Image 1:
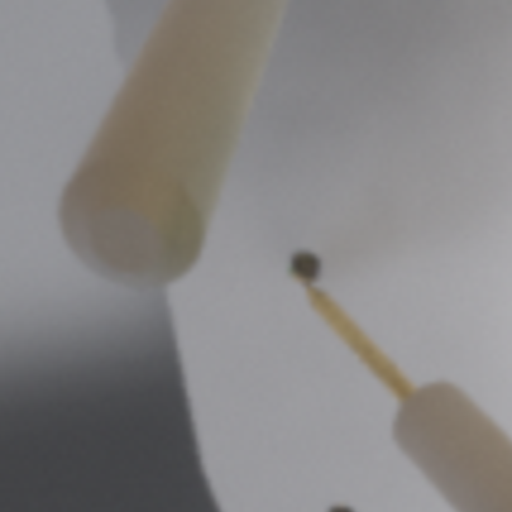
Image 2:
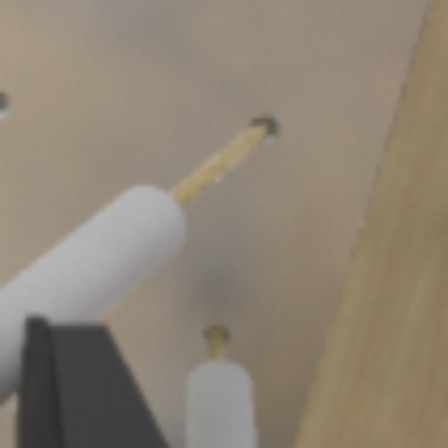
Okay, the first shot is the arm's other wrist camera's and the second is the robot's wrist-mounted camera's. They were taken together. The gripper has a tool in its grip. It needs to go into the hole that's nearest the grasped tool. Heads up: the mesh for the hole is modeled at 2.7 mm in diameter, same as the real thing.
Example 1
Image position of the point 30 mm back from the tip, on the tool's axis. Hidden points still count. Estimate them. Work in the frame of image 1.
(455, 445)
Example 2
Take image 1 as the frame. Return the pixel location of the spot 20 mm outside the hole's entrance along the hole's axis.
(281, 375)
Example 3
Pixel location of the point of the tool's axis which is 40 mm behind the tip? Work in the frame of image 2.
(73, 286)
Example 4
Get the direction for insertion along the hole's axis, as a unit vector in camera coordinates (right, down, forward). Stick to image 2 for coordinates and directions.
[0.14, -0.64, 0.76]
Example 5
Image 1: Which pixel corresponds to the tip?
(306, 286)
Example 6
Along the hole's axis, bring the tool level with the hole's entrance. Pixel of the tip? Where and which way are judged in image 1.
(307, 279)
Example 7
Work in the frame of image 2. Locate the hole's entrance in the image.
(264, 129)
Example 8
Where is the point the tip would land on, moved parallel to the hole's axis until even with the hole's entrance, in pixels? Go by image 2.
(265, 119)
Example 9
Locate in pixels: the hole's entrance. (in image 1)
(305, 267)
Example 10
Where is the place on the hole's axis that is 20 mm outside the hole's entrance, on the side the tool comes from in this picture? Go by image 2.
(277, 232)
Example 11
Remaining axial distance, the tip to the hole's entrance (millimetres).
1.4 mm
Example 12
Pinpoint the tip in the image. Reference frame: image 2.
(266, 126)
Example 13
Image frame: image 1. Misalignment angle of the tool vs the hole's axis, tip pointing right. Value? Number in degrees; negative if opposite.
-28
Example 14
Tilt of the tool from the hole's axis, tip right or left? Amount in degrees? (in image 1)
left, 28 deg
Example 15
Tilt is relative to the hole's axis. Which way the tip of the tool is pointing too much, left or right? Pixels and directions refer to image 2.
It points too much to the right.
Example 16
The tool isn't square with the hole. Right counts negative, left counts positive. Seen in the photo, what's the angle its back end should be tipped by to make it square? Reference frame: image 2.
-27°
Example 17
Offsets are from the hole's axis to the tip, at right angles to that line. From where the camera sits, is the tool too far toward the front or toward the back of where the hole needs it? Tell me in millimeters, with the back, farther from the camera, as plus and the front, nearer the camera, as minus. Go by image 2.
-1.2 mm
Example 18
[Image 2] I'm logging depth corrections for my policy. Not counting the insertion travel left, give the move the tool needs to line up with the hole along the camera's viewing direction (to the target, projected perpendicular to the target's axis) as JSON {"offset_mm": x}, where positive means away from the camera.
{"offset_mm": 1.2}
